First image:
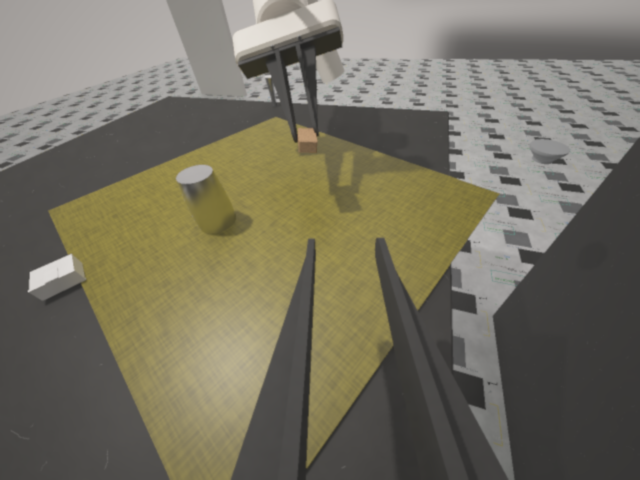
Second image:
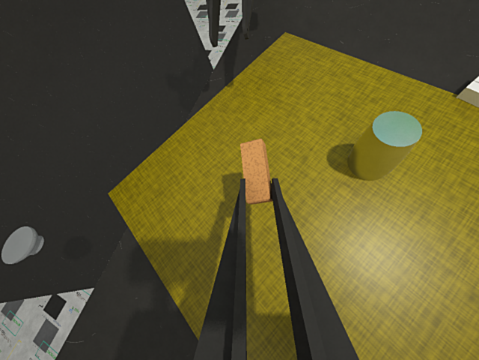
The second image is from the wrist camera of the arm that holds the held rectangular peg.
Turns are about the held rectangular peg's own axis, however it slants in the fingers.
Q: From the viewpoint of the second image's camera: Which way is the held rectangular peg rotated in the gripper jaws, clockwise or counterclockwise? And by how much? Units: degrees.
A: 19° counterclockwise
